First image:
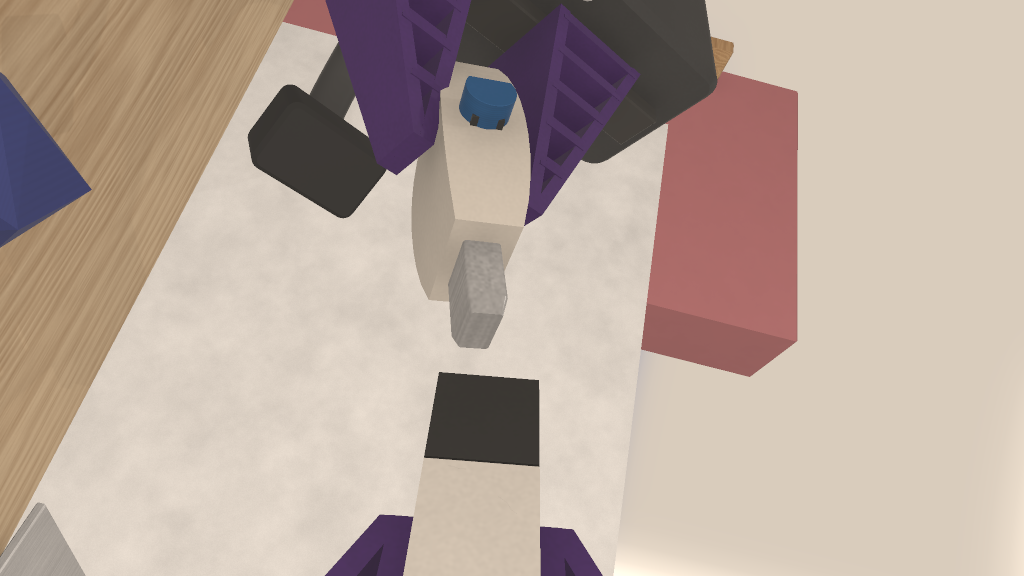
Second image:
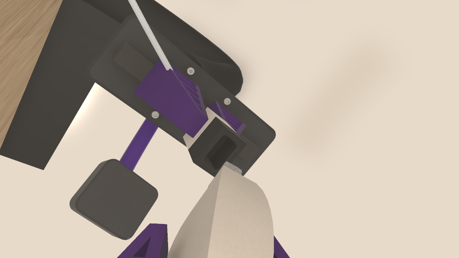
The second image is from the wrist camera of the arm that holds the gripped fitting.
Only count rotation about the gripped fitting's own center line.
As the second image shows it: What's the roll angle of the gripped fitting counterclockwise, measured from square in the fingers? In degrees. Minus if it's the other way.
-26

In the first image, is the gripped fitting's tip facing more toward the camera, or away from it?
Toward

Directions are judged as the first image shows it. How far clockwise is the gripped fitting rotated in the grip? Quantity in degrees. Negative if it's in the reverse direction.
-26

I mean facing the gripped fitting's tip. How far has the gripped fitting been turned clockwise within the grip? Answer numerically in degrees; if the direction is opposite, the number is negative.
-26
